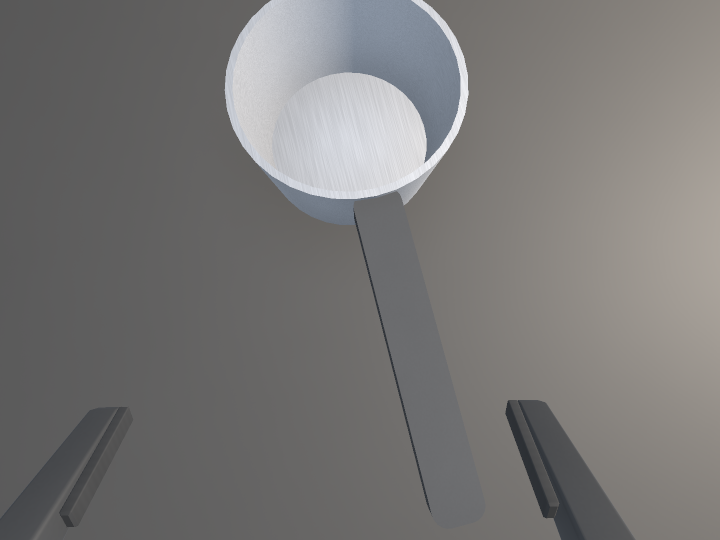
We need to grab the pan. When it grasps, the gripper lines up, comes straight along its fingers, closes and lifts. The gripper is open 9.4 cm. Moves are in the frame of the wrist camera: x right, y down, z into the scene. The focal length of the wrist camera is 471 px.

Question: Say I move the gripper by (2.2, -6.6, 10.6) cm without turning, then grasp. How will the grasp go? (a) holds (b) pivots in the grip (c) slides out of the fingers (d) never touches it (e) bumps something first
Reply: b

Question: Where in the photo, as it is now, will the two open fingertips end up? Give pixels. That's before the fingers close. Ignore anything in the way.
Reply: (287, 205) and (483, 202)

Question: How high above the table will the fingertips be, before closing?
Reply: 4.8 cm
